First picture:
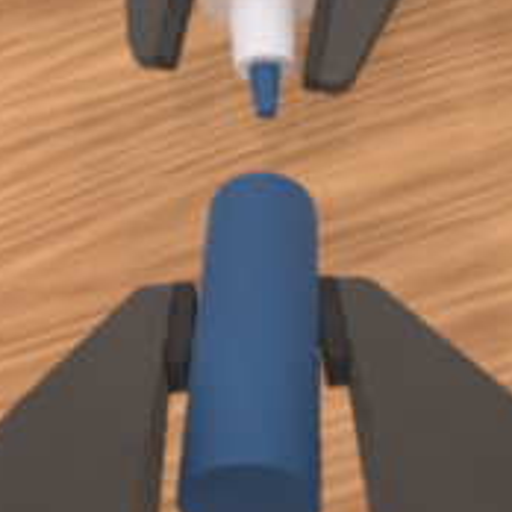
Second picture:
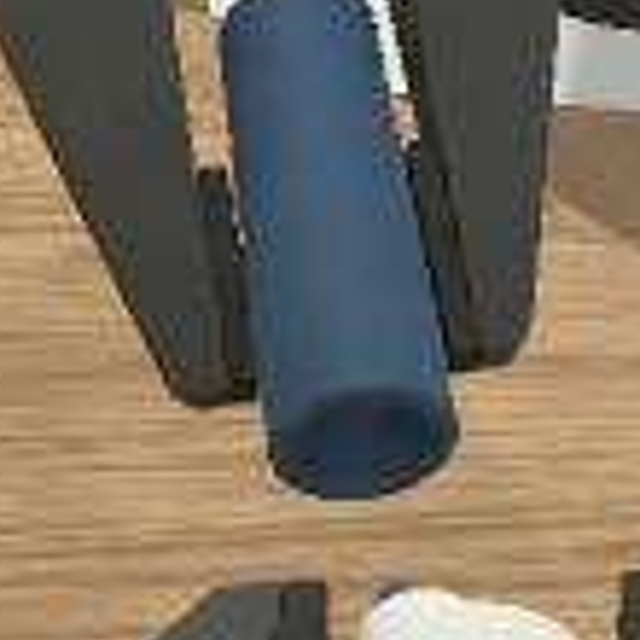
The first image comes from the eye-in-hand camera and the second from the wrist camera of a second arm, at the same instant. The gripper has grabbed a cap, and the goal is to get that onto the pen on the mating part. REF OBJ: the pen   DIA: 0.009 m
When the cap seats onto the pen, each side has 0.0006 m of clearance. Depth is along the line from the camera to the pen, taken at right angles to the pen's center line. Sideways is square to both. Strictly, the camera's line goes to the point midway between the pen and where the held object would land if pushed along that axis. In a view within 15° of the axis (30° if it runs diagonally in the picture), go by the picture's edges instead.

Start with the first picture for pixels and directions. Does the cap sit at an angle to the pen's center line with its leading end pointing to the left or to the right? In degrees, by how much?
right, 3 deg
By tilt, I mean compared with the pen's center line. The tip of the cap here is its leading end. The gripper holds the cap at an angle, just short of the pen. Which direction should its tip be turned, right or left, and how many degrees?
Left, 3 degrees
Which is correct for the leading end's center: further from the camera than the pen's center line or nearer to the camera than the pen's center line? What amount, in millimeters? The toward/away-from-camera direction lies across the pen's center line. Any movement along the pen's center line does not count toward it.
nearer, 4.1 mm
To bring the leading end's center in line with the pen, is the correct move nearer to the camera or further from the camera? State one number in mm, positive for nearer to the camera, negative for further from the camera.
-4.1
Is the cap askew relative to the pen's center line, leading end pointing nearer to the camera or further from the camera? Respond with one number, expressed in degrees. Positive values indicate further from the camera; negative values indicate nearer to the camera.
32
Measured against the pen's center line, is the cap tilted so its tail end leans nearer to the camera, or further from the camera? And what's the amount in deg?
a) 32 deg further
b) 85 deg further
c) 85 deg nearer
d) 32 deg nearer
d
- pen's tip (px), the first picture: [266, 114]
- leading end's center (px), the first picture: [262, 214]
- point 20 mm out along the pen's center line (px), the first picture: [273, 263]
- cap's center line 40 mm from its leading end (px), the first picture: [249, 491]
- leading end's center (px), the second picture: [364, 448]
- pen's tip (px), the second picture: [396, 601]
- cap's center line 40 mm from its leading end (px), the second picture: [299, 49]
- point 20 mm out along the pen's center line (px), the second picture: [341, 478]
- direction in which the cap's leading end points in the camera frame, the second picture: [0.18, 0.81, -0.55]
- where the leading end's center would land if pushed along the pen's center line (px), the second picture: [409, 538]
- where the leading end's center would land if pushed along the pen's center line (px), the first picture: [258, 101]
